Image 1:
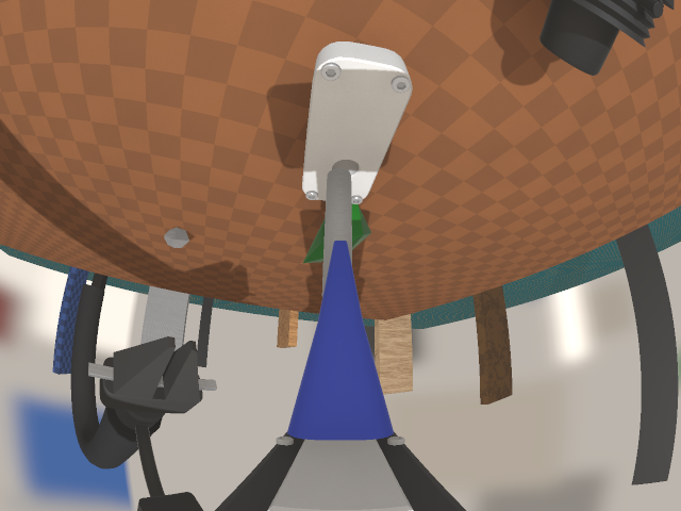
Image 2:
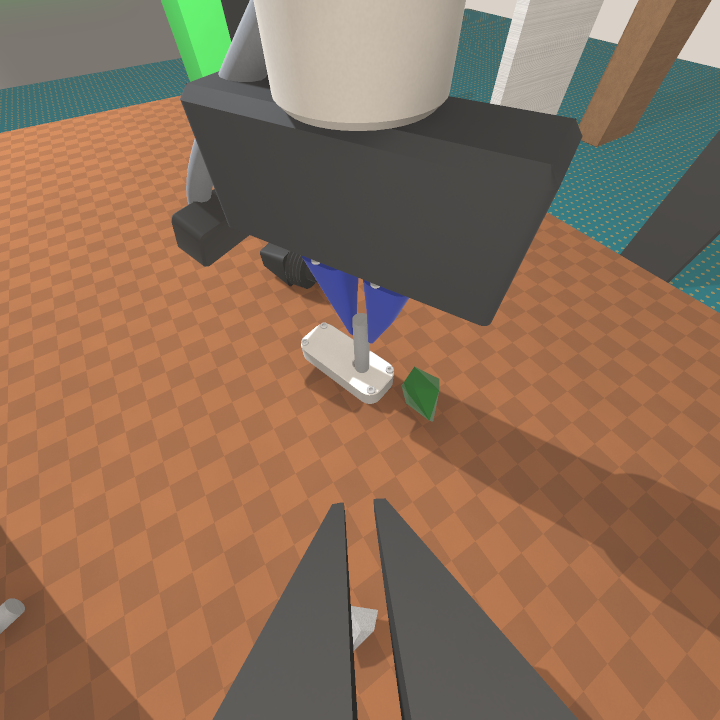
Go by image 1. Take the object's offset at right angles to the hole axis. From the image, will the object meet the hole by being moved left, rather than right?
No
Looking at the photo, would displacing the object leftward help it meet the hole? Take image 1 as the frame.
No
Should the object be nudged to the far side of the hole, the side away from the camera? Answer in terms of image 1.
No
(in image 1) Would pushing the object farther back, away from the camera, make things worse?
Yes
